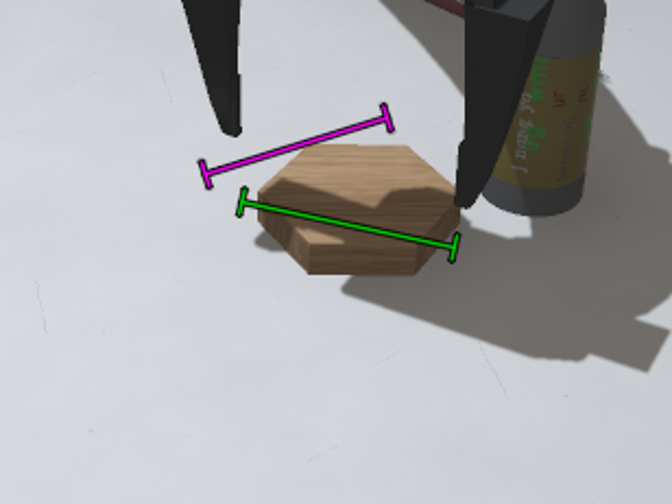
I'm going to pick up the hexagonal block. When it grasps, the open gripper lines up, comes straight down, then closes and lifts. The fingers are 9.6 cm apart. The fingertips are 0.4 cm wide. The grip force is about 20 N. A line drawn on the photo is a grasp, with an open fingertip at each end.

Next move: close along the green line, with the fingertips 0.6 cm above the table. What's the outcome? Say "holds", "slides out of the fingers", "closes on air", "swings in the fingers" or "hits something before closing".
holds
